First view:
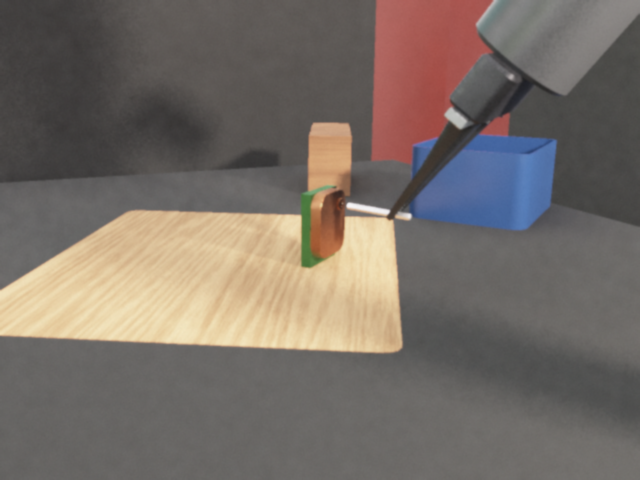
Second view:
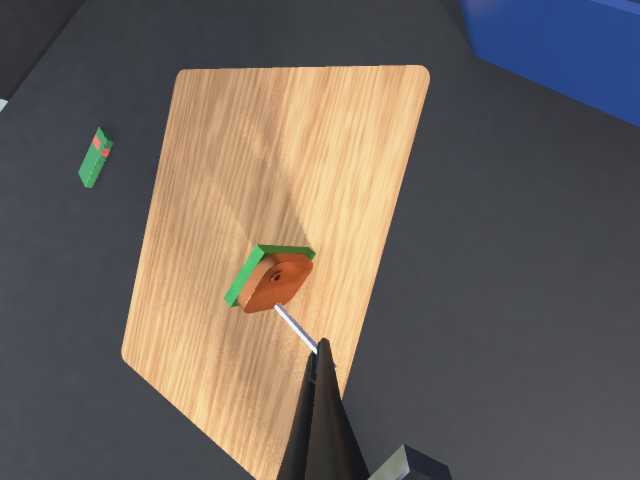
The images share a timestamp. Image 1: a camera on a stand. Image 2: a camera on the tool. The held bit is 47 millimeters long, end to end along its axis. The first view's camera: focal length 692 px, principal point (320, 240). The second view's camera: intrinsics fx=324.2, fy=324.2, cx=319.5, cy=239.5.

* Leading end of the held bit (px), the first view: (348, 205)
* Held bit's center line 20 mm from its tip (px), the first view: (374, 210)
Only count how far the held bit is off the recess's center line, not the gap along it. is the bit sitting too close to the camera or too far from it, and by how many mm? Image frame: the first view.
too close to the camera, 11 mm
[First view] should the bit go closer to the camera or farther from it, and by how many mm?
farther from the camera, 11 mm
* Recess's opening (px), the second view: (277, 277)
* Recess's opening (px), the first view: (341, 204)
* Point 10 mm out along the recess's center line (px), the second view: (288, 289)
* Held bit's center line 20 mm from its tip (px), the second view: (300, 331)
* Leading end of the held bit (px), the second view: (276, 305)
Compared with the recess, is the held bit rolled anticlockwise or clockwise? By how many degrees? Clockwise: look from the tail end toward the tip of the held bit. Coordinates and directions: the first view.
Unclear from this view: somewhere between 15.0° clockwise and 24.0° anticlockwise. I'd look again from closer, or from another side.
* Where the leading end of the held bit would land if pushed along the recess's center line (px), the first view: (334, 204)
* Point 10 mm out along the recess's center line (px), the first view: (353, 205)
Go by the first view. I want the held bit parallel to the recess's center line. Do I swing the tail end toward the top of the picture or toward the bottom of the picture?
Up
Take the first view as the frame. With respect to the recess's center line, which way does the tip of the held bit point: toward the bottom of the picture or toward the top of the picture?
Up
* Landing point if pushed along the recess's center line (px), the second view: (265, 292)
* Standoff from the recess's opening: 10 mm
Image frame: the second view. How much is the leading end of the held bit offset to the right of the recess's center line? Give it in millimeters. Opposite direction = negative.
-10
